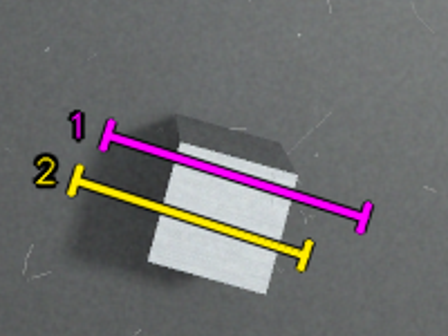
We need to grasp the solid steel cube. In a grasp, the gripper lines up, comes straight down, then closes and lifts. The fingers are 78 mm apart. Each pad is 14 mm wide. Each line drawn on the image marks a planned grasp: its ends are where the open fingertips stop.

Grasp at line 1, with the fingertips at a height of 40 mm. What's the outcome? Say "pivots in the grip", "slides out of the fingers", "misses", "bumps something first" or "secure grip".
misses
